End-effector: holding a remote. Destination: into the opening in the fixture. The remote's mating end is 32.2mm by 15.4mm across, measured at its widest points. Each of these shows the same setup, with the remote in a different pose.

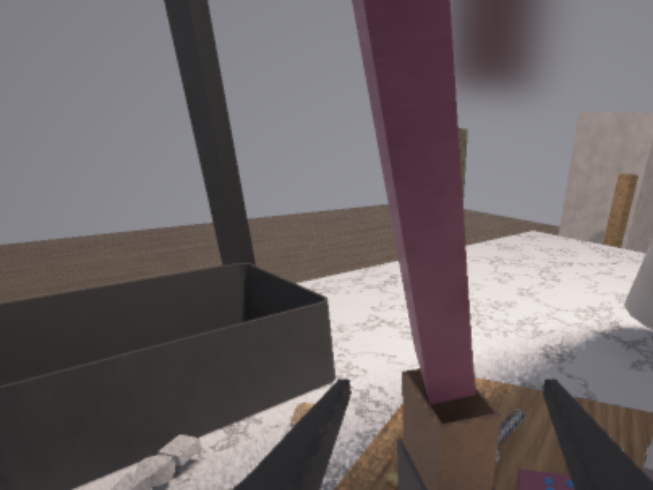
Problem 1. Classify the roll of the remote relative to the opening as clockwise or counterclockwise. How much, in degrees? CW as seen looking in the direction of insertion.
10° clockwise
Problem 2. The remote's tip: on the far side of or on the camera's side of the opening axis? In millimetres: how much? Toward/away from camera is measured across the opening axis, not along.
5.8 mm to the far side

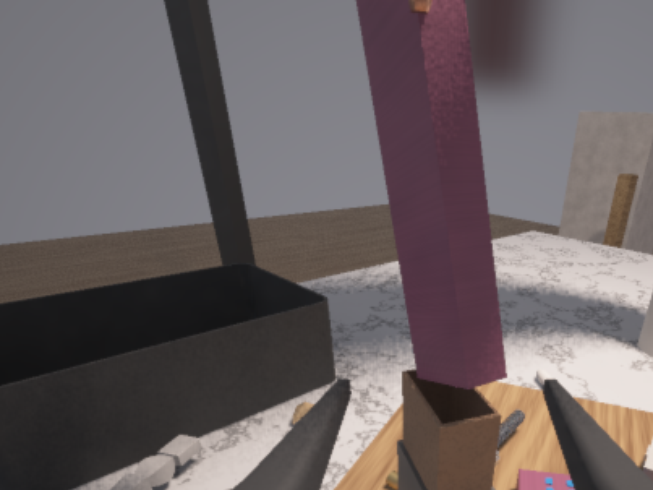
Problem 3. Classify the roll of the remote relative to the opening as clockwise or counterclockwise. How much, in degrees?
11° counterclockwise
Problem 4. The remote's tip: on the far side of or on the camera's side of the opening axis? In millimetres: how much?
0.6 mm to the camera's side

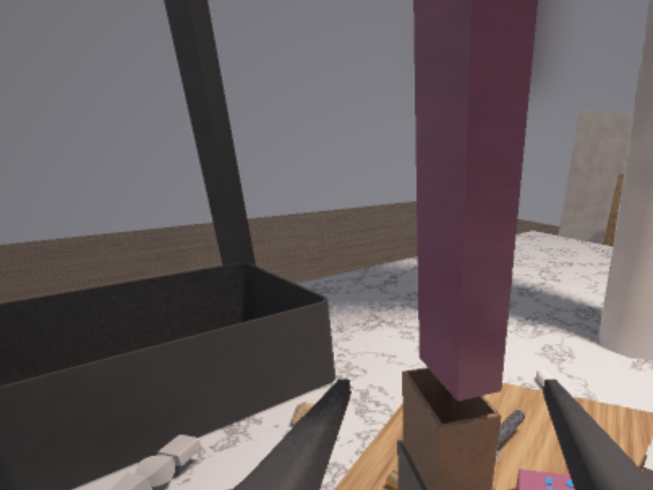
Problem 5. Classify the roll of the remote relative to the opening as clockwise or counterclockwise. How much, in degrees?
2° counterclockwise
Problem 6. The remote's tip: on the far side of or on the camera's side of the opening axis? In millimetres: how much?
2.4 mm to the camera's side

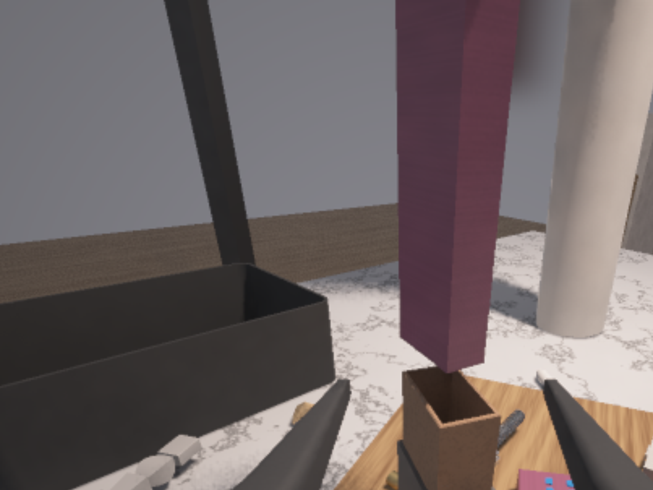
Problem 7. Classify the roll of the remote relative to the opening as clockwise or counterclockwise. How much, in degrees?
11° counterclockwise
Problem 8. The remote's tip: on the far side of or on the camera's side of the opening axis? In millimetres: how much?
11.0 mm to the far side
